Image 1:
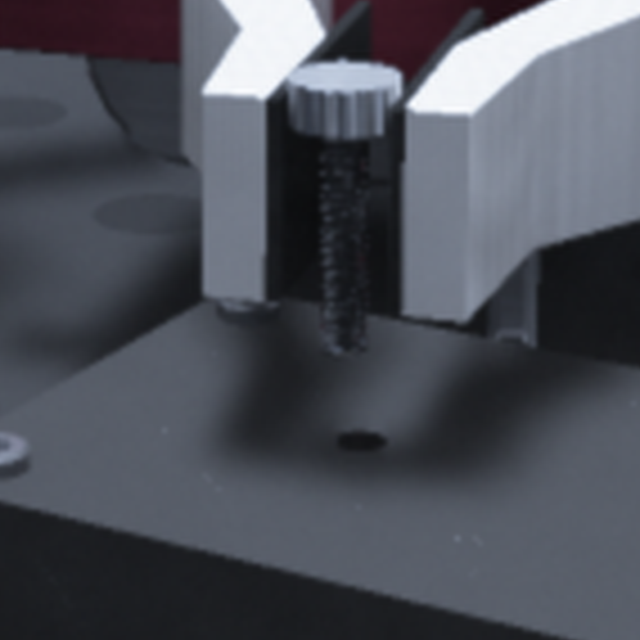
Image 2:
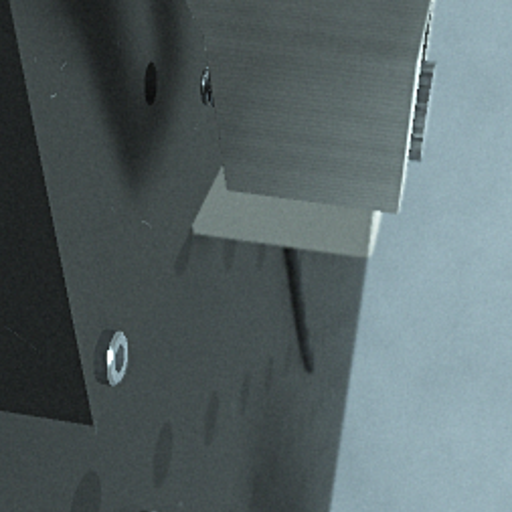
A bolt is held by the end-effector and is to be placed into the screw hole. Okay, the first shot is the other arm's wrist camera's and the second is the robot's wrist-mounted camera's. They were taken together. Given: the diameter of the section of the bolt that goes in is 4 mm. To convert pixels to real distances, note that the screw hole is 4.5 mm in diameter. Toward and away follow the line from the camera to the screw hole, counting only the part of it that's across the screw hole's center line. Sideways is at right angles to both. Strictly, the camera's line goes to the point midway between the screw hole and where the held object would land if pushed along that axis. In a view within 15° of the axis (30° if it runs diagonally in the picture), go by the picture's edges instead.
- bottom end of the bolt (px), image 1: (343, 350)
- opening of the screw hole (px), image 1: (360, 441)
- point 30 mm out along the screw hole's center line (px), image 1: (362, 98)
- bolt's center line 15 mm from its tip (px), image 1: (344, 179)
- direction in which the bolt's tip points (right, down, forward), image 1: [0.00, 0.98, 0.20]
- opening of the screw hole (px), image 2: (150, 84)
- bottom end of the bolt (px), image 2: (205, 85)
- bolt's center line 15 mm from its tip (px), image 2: (343, 102)
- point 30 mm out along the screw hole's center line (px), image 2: (419, 118)
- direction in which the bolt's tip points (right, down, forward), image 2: [-0.98, -0.16, 0.10]
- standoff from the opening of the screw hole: 7.0 mm
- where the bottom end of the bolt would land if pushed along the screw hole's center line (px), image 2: (142, 77)
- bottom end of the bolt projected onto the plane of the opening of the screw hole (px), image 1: (343, 428)
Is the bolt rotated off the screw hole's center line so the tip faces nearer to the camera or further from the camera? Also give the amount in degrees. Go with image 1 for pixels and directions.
0.8 degrees nearer
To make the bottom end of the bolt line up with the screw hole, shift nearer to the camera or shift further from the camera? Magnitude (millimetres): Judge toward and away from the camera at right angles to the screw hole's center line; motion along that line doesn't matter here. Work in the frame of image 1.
2.8 mm nearer
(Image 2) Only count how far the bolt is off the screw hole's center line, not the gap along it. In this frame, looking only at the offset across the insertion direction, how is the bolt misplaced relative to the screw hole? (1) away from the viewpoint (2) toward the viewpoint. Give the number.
2
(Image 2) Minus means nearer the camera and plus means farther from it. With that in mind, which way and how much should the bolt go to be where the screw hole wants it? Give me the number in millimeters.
+3.1 mm
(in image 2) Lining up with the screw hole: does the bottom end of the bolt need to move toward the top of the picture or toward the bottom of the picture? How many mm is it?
0.5 mm down
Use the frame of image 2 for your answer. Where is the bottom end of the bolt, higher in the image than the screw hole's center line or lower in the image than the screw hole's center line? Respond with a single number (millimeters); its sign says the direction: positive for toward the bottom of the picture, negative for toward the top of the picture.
-0.5
